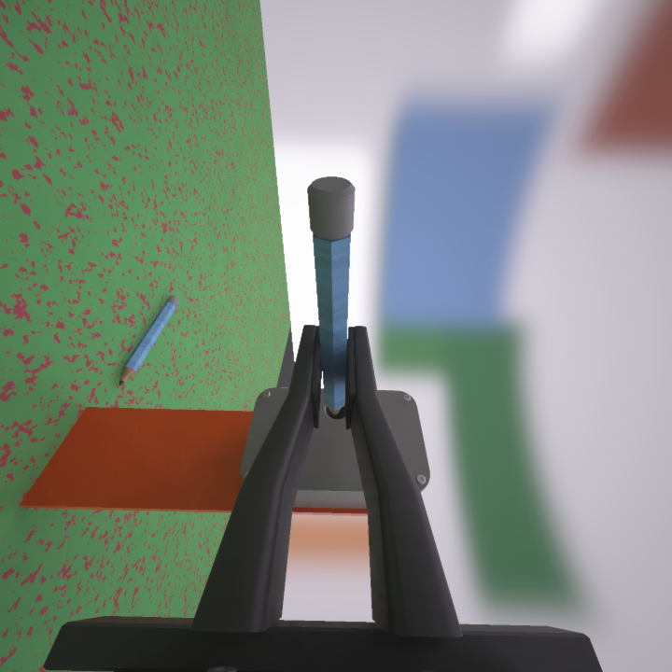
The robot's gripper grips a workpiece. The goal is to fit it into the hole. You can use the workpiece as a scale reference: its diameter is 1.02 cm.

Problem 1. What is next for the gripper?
Shift the workpiece 13 mm further from the camera. Then guide it straight in.
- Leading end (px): [335, 415]
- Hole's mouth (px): [336, 408]
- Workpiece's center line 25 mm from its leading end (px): [334, 387]
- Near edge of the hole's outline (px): [336, 418]
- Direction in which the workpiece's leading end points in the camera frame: [0.01, 0.67, 0.74]
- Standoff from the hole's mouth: 18 mm
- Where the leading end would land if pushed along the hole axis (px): [334, 430]
